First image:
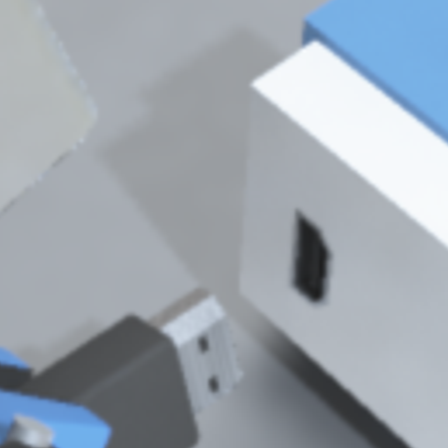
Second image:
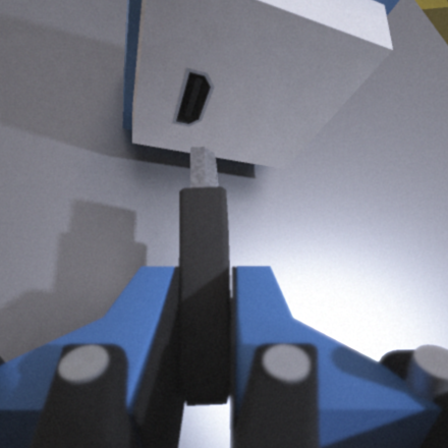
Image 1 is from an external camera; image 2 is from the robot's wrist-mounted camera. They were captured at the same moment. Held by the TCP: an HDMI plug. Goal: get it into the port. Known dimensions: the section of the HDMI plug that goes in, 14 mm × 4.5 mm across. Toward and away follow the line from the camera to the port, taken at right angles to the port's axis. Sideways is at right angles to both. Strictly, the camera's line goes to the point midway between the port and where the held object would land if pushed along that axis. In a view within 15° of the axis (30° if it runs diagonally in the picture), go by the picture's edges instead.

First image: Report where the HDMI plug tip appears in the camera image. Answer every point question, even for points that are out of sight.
(223, 339)
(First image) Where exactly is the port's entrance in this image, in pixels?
(311, 263)
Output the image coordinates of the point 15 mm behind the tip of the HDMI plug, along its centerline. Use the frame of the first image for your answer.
(128, 402)
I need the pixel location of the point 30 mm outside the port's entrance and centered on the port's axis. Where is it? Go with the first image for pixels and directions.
(131, 393)
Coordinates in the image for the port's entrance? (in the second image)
(193, 101)
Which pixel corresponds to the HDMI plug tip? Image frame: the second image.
(205, 168)
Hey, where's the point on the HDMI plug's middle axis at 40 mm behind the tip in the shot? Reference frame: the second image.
(209, 365)
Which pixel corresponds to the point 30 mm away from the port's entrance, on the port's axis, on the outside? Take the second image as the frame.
(197, 228)
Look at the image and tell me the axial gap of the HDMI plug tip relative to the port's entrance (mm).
17 mm
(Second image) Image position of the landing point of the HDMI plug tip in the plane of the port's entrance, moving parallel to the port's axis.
(203, 99)
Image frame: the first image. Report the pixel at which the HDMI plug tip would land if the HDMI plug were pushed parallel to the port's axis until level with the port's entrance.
(322, 266)
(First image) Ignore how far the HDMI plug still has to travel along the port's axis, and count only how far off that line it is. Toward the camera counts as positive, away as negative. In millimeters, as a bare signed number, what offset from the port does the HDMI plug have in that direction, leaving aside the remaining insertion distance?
2
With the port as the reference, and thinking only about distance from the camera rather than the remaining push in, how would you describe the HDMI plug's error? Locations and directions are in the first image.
Closer to the camera than the target
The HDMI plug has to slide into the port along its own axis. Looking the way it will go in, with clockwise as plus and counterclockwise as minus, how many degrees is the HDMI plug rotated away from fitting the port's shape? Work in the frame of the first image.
-21°
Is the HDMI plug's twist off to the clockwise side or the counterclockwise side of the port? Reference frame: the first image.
counterclockwise
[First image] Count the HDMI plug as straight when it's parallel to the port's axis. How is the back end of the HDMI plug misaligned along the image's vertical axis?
Tilted up
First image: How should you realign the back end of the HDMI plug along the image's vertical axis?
Tilt it down
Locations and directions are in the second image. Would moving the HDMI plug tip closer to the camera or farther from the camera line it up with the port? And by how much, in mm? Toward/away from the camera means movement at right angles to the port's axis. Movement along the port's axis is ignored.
Farther, 1 mm
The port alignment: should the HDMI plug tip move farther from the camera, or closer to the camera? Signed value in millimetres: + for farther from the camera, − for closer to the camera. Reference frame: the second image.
1
